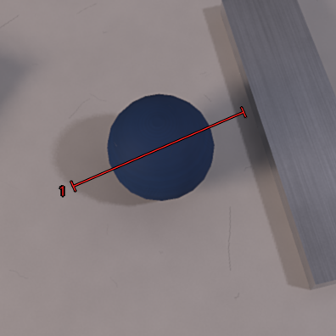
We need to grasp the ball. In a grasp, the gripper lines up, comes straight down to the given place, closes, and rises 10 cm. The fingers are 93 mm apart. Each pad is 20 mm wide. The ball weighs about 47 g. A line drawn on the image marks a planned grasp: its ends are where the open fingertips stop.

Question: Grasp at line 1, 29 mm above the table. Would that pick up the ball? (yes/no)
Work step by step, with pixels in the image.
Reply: Open fingertips: [73, 186] and [243, 112]
Way in: clear.
The fingers overlap it by 24 mm from their tips.
Width at the pads: 52 mm
Once gripped, the pads press on it about 10° from head-on.
Weight: about 47 g
Center of mass: [161, 147], 2 mm horizontally from the middle of where it's gripped
The pads can hold that.
Answer: yes
